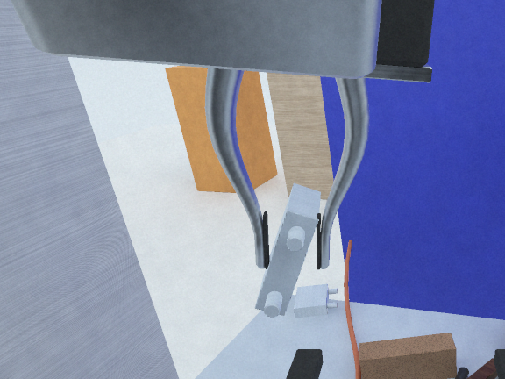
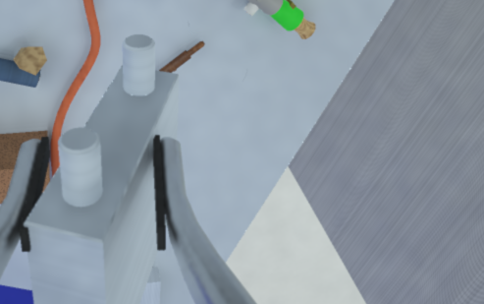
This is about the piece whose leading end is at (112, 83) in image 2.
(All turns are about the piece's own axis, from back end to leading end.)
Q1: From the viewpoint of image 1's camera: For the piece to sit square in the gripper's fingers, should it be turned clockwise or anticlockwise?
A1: anticlockwise
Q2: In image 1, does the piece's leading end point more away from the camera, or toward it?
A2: toward
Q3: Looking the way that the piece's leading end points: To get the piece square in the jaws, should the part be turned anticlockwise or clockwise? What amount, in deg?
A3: clockwise, 17°
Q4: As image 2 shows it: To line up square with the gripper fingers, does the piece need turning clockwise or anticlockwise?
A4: anticlockwise
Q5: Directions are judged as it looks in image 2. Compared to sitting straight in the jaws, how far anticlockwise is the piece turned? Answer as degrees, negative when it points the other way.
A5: -17
